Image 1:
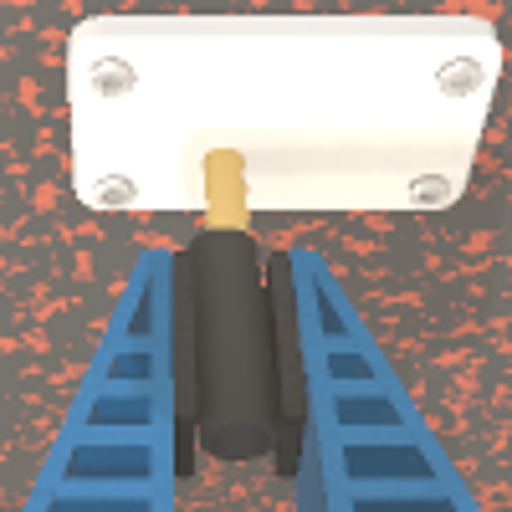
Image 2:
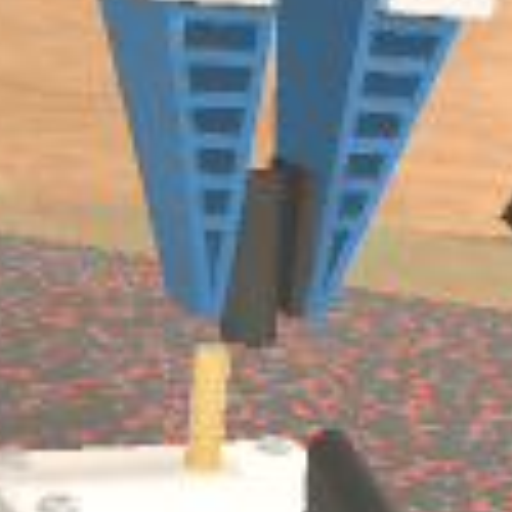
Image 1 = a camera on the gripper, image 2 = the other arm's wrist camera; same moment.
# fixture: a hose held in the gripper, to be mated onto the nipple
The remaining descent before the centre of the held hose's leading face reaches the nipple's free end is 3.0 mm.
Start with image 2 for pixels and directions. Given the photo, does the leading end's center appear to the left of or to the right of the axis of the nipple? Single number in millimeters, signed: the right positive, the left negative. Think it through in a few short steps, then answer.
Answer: Leading end at (247, 341), nipple at (213, 347)
Gap along the axis ≈ 3.0 mm
Pushed straight on, it lands at (245, 360)
Its miss has a component of 33.5 px to the right
Scale that way ≈ 6.67 px/mm
Offset = 33.5 / 6.67 = 5.0 mm
=> 5.0
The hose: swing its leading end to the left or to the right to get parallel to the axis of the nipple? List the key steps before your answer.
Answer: Leading end at (247, 341)
20 mm back along its center line: (253, 207)
If it were straight, that would be at (259, 208)
The difference has a component of 6.1 px to the left
At about 6.86 px/mm, that's 6.1 / 6.86 = 0.9 mm
Its rear end leans asin(0.9 / 20) = 3° that way, so its leading end points to the right
=> left
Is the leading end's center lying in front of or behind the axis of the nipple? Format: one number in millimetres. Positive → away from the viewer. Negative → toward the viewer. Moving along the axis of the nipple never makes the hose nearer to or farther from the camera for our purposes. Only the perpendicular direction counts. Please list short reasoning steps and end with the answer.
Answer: Image 2: leading end at (247, 341), nipple at (213, 347)
Image 1: leading end at (221, 247), nipple at (231, 269)
Let g be the gap along the axis, d the offset away from image 2's camera, and s the offset to the right in image 2
s ≈ 5.0 mm
In image 2 it looks 1.3 mm out along the axis: 0.97 g + 0.25 d = 1.3
In image 1 it looks -1.0 mm across the axis (right is positive): -0.53 d - 0.85 s = -1.0
Solving: g = 2.9 mm, d = -6.1 mm
=> -6.1
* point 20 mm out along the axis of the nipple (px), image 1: (242, 408)
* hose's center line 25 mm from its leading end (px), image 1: (239, 440)
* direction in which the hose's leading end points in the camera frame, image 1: [-0.04, -0.75, 0.67]
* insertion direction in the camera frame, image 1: [-0.01, -0.71, 0.70]
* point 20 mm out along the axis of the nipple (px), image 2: (224, 217)
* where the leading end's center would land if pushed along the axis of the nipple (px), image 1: (220, 228)
